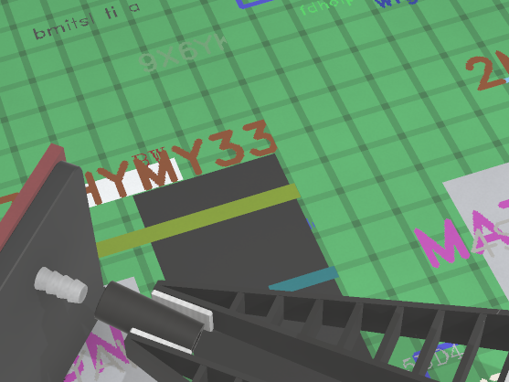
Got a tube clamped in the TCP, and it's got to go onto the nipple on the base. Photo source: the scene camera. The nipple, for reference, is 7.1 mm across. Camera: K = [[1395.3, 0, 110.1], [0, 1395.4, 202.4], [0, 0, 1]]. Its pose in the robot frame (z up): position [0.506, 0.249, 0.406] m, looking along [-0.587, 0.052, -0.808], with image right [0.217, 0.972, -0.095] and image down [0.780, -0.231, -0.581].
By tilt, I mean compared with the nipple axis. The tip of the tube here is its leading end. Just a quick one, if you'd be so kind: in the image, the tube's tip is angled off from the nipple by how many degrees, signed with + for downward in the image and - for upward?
-4°

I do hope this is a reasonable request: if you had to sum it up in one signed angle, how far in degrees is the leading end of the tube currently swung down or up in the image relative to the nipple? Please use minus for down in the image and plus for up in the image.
+4°

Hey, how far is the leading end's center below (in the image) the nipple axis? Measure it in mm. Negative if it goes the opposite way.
-0.8

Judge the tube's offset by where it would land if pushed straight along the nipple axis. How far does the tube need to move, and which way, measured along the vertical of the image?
0.8 mm toward the bottom

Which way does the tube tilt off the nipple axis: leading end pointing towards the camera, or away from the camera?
towards

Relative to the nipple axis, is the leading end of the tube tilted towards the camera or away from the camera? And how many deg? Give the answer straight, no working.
towards, 10 deg

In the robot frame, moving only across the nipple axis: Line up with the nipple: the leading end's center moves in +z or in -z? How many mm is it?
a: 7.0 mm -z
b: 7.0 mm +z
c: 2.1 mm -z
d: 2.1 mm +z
c

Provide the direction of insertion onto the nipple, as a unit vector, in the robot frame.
[-0.63, -0.77, 0.00]

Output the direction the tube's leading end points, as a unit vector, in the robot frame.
[-0.61, -0.77, 0.19]

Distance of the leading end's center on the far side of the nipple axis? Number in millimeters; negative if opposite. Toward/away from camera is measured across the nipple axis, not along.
-2.0

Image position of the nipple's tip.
[83, 294]

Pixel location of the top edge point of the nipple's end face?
[86, 285]

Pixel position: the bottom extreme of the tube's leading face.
[94, 318]

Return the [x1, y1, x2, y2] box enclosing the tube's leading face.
[93, 280, 112, 317]

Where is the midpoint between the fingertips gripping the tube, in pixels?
[142, 318]

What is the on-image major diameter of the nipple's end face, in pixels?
19 px

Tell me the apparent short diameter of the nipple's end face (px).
6 px

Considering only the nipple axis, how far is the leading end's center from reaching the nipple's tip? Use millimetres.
6.8 mm

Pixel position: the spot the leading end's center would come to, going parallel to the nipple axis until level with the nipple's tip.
[82, 291]

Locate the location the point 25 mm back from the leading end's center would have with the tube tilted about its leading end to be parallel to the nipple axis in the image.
[182, 329]
